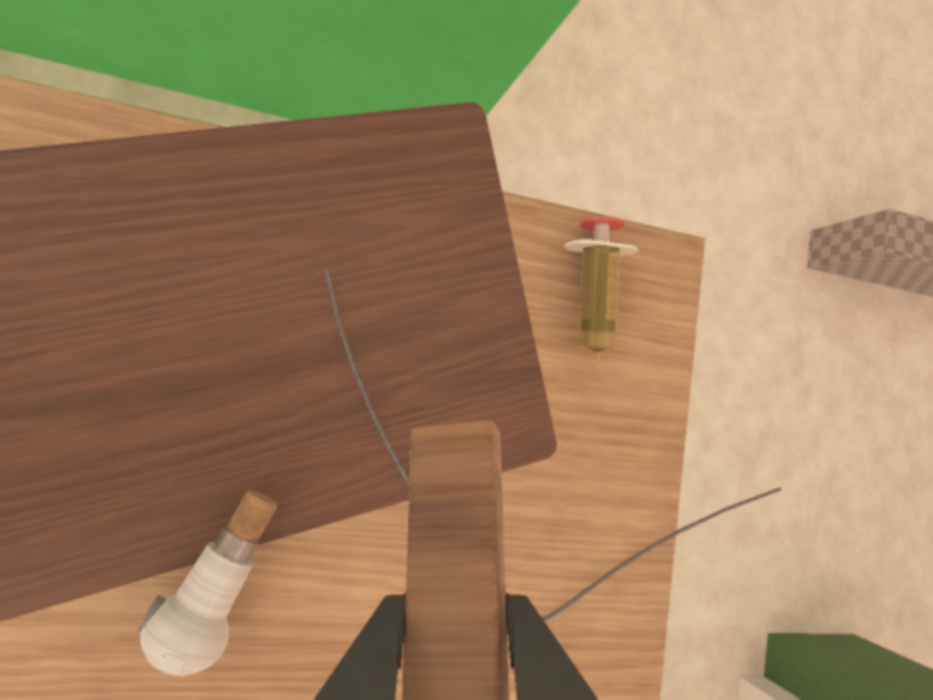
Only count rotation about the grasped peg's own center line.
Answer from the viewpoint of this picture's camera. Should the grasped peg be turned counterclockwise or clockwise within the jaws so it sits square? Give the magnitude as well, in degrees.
16 degrees clockwise

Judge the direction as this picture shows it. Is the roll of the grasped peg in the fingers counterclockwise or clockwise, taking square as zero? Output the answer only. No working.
Counterclockwise

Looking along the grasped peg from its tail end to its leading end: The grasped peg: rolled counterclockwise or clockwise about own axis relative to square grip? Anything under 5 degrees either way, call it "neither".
Counterclockwise
